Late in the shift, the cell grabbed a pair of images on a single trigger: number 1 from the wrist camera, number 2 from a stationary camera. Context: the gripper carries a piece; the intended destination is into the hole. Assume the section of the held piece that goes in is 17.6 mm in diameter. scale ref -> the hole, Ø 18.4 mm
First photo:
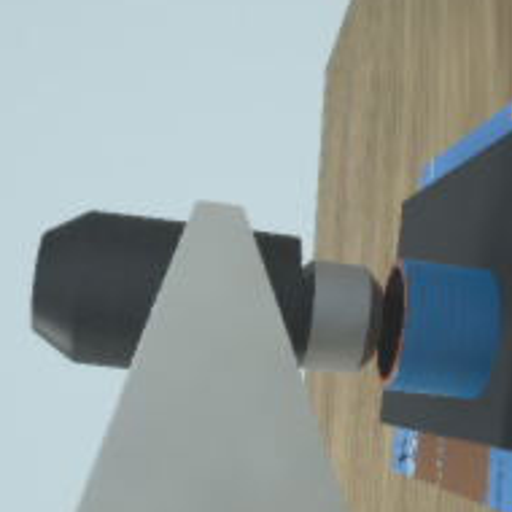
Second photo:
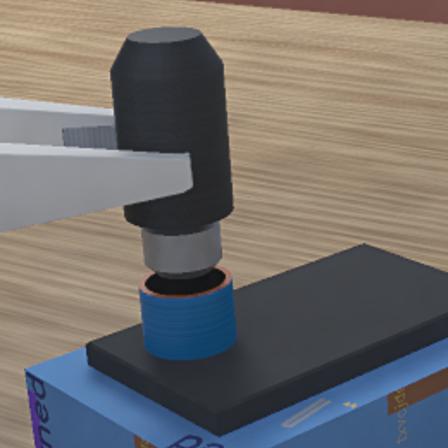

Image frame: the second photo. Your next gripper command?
It's lined up and straight, so slide it straight in.
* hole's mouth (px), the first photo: (390, 323)
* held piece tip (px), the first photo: (374, 322)
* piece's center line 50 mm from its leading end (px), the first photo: (64, 284)
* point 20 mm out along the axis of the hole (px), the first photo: (268, 308)
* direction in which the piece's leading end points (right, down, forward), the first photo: [0.99, 0.12, 0.09]
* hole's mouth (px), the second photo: (185, 280)
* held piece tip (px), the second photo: (184, 269)
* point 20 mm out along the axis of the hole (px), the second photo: (177, 196)
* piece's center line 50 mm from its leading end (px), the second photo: (165, 53)
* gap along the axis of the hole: 3 mm
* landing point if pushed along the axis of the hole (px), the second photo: (185, 279)
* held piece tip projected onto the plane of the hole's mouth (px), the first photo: (390, 324)
